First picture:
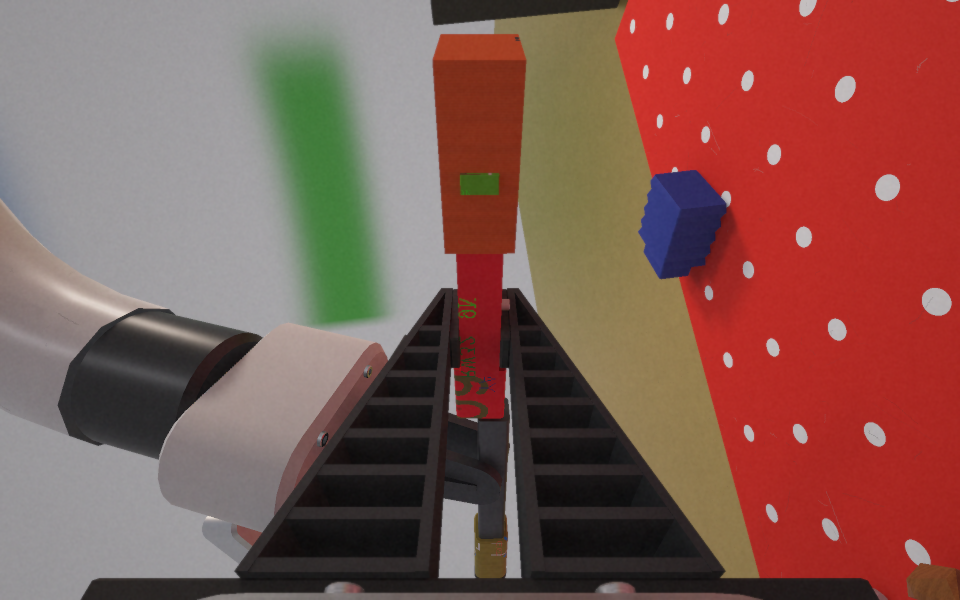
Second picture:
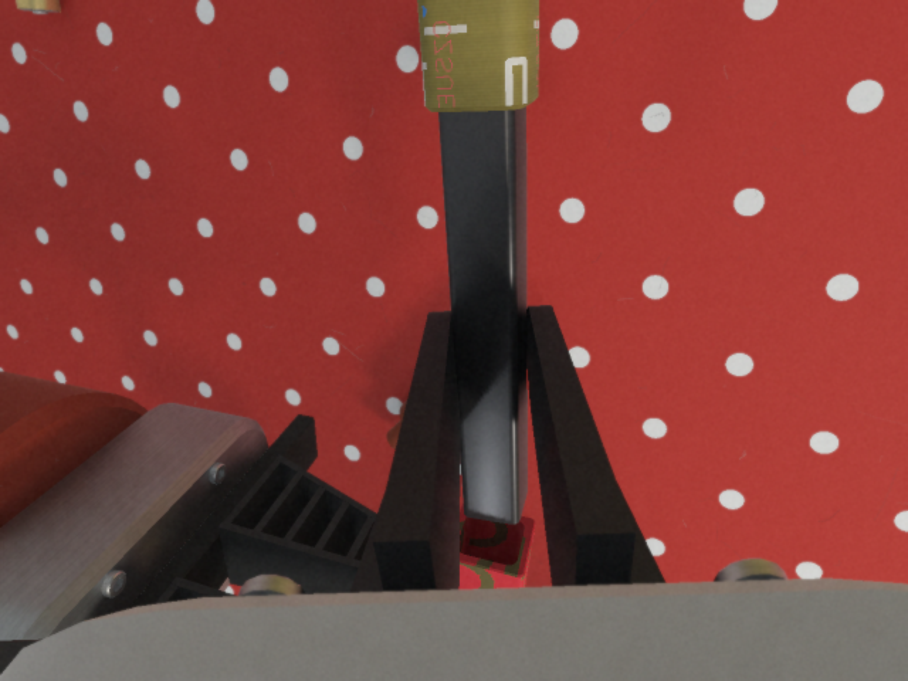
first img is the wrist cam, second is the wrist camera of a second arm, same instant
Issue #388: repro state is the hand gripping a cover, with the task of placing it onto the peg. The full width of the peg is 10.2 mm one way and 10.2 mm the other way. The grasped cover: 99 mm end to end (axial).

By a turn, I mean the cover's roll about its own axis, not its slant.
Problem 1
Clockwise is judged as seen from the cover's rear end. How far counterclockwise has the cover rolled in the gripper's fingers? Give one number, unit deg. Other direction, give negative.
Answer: 0
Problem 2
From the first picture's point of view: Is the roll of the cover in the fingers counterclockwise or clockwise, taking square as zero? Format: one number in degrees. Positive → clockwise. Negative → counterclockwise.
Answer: 0
